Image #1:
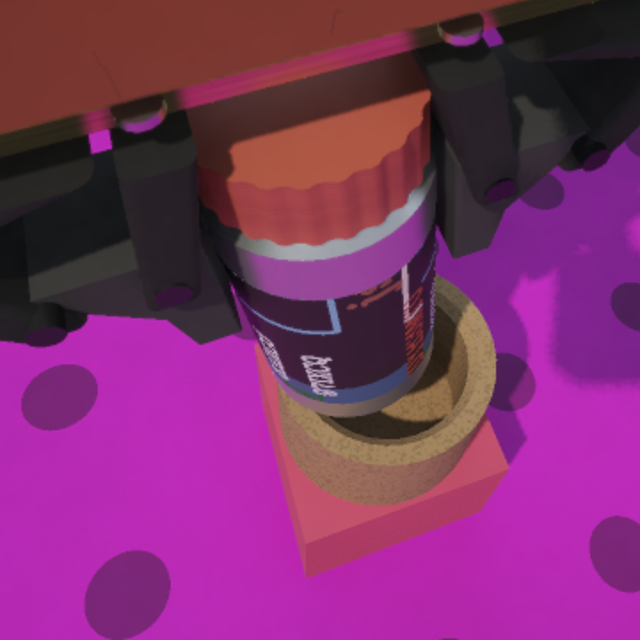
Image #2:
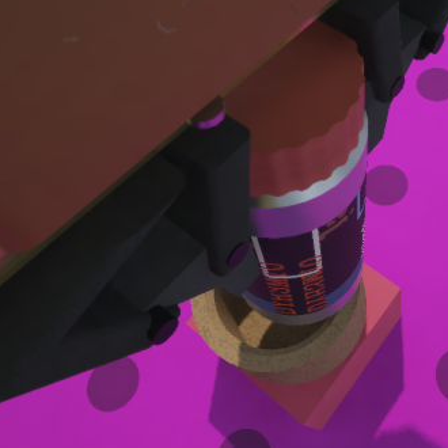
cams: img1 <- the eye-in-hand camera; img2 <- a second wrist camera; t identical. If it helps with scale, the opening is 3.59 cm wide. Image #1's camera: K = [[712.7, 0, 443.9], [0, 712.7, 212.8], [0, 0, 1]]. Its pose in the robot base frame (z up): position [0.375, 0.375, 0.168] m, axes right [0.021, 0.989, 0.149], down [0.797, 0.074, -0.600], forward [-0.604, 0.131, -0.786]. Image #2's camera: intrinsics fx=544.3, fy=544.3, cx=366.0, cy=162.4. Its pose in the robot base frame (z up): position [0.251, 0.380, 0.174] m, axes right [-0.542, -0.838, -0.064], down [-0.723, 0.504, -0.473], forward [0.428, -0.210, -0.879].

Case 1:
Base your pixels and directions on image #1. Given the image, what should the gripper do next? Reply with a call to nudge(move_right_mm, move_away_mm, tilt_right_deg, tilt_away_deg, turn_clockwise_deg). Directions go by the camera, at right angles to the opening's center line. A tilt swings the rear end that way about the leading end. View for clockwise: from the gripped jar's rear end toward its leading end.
nudge(8.2, -0.5, 7, 3, 0)
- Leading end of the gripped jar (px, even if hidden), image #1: (351, 339)
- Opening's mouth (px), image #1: (388, 354)
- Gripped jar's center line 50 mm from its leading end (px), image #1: (323, 203)
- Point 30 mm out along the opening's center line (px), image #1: (402, 281)
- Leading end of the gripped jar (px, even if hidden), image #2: (300, 265)
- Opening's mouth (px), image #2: (275, 281)
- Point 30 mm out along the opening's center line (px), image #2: (247, 245)
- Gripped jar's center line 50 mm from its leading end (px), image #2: (280, 162)
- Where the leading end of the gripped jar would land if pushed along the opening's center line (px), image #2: (302, 269)
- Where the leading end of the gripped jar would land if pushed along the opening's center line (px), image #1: (351, 347)

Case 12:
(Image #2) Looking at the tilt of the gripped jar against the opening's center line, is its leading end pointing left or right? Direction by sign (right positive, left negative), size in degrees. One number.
-5

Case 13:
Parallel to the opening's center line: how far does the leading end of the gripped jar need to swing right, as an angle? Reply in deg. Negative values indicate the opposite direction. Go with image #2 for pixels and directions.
5
